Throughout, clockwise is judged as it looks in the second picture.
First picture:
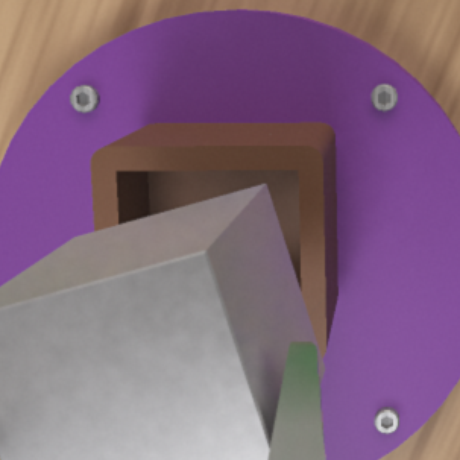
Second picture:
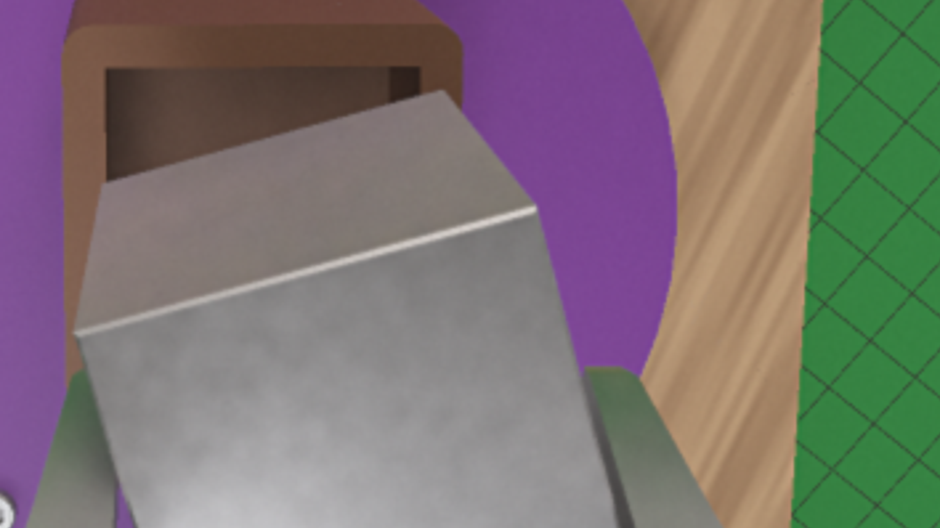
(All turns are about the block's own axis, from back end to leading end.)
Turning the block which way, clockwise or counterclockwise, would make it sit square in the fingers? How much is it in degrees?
Clockwise, 16°

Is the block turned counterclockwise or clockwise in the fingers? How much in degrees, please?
Counterclockwise, 16°

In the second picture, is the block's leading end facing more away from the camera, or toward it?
Away
